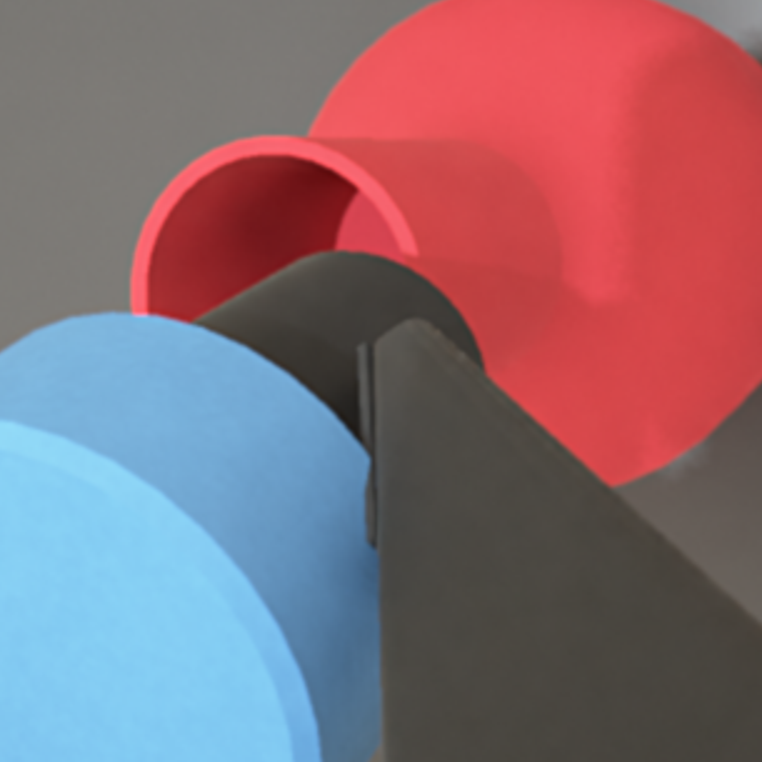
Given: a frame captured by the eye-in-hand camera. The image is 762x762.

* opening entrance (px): [273, 301]
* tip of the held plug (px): [362, 376]
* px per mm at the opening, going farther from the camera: 11.0
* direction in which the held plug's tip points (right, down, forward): [0.42, -0.44, 0.79]
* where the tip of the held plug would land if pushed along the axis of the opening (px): [405, 360]
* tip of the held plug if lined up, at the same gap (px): [222, 312]
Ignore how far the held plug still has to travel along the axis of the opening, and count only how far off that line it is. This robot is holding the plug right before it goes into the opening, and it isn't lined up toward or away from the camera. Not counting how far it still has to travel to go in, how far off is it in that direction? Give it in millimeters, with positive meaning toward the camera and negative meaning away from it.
+9.7 mm
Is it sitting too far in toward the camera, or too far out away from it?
Too far in toward the camera
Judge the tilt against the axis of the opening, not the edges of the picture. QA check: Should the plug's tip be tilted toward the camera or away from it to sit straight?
The tip should be tilted 7° away from the camera.
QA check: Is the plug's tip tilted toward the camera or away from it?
The tip is tilted 7° toward the camera.
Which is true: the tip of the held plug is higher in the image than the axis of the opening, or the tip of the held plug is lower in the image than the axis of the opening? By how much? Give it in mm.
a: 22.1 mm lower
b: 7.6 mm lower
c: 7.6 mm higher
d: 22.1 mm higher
b
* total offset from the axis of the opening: 12.3 mm
